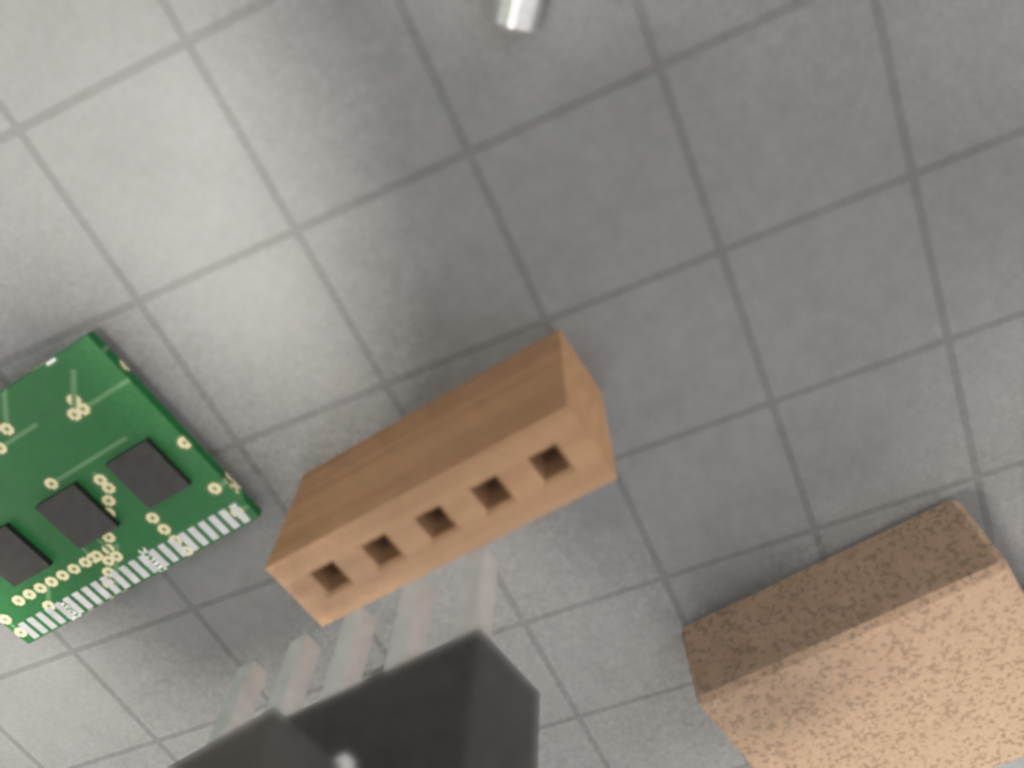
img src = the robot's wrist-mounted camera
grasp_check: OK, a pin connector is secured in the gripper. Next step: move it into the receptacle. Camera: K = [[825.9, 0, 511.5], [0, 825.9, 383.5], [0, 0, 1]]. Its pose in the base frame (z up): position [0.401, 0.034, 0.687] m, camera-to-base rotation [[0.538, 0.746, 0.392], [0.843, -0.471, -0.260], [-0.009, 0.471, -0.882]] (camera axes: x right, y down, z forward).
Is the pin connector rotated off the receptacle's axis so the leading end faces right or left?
right
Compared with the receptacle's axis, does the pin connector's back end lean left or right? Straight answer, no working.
left
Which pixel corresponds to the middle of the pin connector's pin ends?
[361, 617]
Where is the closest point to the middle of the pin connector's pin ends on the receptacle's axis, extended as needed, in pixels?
[424, 597]
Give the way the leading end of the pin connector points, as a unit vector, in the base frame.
[0.00, 0.05, -1.00]
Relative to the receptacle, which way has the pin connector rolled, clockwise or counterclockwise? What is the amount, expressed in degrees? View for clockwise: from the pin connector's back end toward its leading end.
counterclockwise, 1.6°
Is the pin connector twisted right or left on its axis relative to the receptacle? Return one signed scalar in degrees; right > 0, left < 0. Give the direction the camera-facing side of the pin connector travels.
-1.6
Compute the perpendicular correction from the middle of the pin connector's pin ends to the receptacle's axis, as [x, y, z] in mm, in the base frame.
[1.2, 7.5, 0.0]
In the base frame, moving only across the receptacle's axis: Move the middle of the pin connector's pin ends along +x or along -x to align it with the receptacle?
+x
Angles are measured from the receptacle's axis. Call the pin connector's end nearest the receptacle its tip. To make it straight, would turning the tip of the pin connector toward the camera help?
No
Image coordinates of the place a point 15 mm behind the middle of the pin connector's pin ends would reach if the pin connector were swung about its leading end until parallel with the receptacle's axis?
[333, 735]
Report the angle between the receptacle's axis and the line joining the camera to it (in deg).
38.2°
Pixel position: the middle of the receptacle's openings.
[435, 525]
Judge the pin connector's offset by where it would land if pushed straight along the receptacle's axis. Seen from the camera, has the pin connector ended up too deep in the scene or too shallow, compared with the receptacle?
Too deep
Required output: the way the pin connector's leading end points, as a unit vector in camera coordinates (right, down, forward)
[0.05, -0.50, 0.87]
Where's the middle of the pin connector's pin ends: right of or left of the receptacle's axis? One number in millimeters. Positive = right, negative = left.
-6.2
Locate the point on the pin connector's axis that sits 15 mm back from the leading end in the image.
[326, 738]
